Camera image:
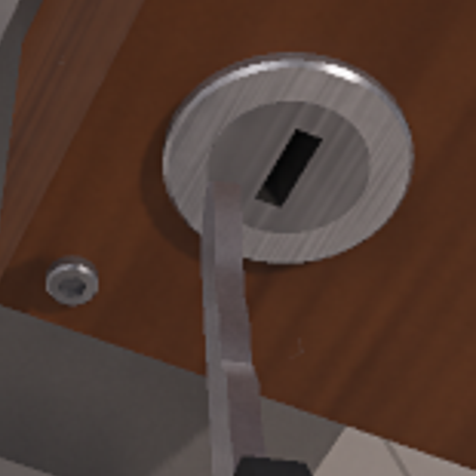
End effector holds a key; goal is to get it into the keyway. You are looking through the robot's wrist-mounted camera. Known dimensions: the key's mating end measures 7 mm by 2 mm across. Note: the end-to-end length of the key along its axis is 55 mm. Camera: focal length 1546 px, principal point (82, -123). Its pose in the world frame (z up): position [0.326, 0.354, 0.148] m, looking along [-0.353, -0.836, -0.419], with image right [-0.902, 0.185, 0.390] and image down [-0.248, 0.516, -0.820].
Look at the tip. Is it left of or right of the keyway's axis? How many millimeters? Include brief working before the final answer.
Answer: Tip at (218, 194), keyway at (288, 168)
Gap along the axis ≈ 7.3 mm
Pushed straight in, it lands at (214, 136)
Its miss has a component of 70.1 px left
Scale that way ≈ 12.62 px/mm
Offset = 70.1 / 12.62 = 5.6 mm
Answer: left, 5.6 mm
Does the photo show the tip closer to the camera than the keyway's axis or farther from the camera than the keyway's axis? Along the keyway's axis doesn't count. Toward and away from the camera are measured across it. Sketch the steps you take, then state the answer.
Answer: Tip at (218, 194), keyway at (288, 168)
Gap along the axis ≈ 7.3 mm
Pushed straight in, it lands at (214, 136)
Its miss has a component of 38.4 px closer to the camera
Scale that way ≈ 10.28 px/mm
Offset = 38.4 / 10.28 = 3.7 mm
Answer: closer
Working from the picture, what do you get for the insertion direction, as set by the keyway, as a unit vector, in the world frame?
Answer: [-0.24, -0.97, 0.00]
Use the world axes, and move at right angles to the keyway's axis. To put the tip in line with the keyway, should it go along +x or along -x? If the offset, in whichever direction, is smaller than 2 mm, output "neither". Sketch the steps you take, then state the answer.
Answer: Move right ≈ 5.6 mm, along [-0.84, 0.20, 0.51]
Move farther from the camera ≈ 3.7 mm, along [-0.49, 0.12, -0.86]
x: 5.6 × -0.84 + 3.7 × -0.49 = -6.5 mm
Answer: -x
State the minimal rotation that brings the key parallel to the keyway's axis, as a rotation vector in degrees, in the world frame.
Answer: [-2, 0, 1]
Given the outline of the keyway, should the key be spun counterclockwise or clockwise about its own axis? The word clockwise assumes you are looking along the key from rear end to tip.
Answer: clockwise
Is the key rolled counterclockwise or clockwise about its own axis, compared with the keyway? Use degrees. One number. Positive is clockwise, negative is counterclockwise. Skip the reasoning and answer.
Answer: -17
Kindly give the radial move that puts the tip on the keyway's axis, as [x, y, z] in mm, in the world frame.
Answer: [-6.5, 1.6, -0.4]
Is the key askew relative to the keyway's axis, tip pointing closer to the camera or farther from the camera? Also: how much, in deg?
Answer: farther, 2 degrees
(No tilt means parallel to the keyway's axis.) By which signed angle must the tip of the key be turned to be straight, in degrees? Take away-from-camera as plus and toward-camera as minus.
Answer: -2°
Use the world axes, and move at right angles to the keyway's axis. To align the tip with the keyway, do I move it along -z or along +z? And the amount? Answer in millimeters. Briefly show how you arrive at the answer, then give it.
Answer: Move right ≈ 5.6 mm, along [-0.84, 0.20, 0.51]
Move farther from the camera ≈ 3.7 mm, along [-0.49, 0.12, -0.86]
z: 5.6 × 0.51 + 3.7 × -0.86 = -0.3 mm
Answer: -z, 0.3 mm
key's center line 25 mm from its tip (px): (237, 442)
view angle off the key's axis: 36 degrees
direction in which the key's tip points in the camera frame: [0.03, -0.41, 0.91]
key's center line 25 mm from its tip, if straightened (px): (236, 452)
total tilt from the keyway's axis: 2 degrees
